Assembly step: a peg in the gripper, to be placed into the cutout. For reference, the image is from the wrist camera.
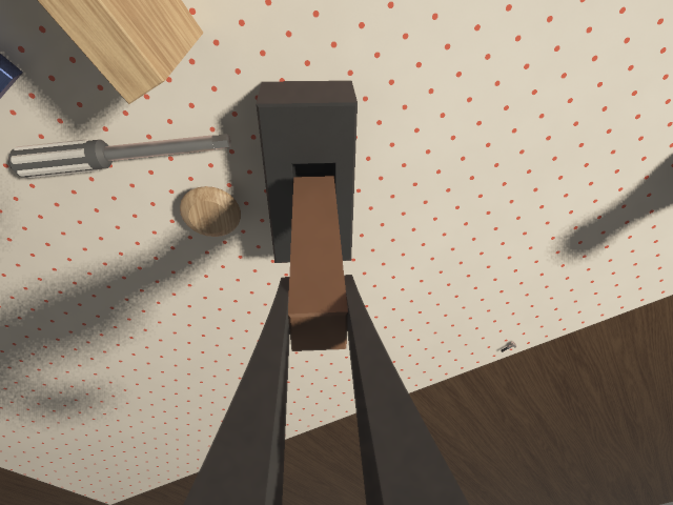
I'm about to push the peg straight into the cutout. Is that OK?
Yes. It's lined up and straight, so push it straight in.
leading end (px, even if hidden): (314, 193)
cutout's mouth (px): (314, 182)
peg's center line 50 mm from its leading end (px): (316, 245)
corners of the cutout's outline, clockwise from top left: (291, 164), (335, 163), (335, 200), (294, 201)
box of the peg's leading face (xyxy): [295, 176, 332, 208]
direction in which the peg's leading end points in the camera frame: [-0.06, -0.64, 0.77]
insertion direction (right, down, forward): [-0.06, -0.64, 0.77]
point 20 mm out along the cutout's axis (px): (314, 200)
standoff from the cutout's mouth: 11.7 mm
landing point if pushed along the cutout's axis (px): (314, 183)
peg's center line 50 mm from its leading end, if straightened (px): (316, 245)
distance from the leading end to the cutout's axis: 0.1 mm
